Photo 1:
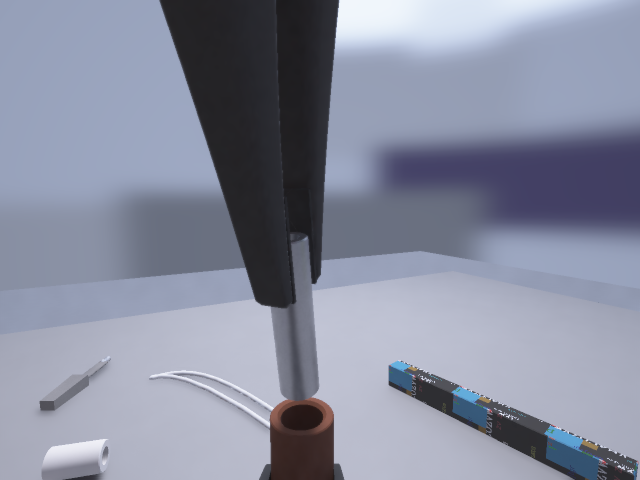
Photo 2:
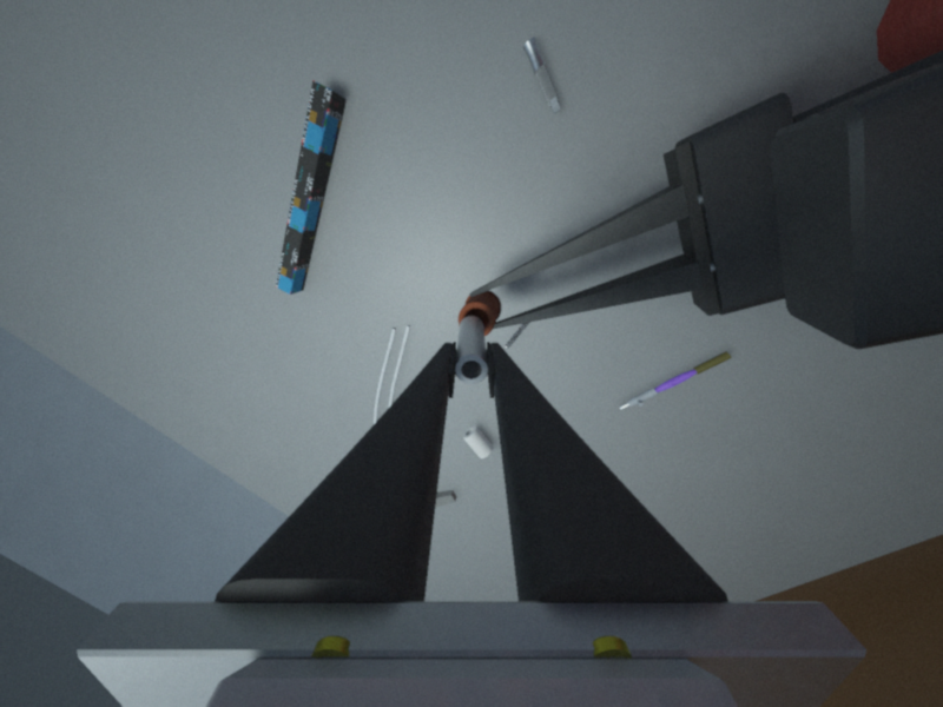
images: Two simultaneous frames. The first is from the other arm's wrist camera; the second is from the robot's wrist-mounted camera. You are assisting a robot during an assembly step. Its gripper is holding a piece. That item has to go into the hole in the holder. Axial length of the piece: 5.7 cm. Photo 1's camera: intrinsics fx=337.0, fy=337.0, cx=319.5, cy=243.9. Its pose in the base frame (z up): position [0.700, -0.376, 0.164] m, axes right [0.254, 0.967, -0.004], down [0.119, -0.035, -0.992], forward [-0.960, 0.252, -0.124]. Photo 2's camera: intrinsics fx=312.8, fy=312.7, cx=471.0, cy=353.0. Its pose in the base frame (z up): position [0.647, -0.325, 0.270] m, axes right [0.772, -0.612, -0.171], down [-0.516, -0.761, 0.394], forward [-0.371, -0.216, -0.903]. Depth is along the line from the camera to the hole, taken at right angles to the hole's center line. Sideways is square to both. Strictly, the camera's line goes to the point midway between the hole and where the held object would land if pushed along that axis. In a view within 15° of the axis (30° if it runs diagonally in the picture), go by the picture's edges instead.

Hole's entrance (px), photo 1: [301, 414]
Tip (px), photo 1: [299, 386]
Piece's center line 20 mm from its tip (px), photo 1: [295, 338]
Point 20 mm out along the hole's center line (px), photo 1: [301, 362]
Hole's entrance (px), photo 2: [476, 320]
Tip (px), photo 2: [471, 327]
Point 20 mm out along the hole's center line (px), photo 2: [470, 331]
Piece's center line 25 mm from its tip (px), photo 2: [471, 343]
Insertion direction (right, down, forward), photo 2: [0.17, -0.39, 0.90]
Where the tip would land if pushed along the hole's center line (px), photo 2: [474, 322]
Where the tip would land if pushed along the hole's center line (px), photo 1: [300, 411]
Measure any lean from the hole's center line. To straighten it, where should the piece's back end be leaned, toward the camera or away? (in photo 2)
It should be leaned away from the camera.
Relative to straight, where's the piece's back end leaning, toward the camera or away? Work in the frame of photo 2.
It's leaning toward the camera.
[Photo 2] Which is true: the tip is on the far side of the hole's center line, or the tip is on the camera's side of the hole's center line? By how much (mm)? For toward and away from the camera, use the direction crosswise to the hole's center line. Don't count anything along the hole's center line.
2 mm to the far side
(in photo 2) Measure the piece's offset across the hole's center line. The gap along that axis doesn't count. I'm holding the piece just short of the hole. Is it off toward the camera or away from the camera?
It's off away from the camera.
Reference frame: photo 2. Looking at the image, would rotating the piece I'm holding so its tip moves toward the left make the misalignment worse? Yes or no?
Yes
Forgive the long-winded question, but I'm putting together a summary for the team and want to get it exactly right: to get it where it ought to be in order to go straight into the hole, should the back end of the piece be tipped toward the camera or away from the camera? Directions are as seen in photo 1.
Away
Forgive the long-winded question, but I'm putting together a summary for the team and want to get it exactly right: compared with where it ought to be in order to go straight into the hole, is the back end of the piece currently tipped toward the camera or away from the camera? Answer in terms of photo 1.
Toward
